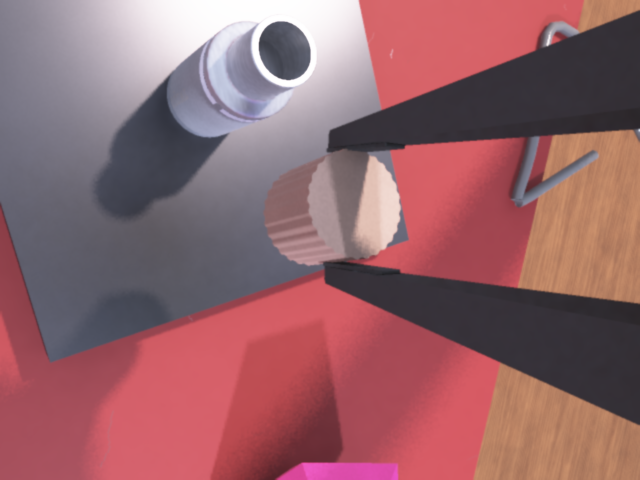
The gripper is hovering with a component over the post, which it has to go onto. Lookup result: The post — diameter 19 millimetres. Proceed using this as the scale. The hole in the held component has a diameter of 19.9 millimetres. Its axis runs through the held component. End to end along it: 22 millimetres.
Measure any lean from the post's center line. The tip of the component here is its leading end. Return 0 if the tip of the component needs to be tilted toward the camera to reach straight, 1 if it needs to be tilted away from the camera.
1
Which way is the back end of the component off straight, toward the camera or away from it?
Away from the camera, by 4.3°.
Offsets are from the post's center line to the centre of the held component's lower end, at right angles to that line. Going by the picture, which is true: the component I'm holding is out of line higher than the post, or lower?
lower
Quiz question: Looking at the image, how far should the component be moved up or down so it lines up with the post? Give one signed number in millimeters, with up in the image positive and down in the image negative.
+42.2 mm
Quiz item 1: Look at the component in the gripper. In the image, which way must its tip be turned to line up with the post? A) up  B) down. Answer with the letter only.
A
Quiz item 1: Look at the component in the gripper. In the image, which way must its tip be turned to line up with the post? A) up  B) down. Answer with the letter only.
A
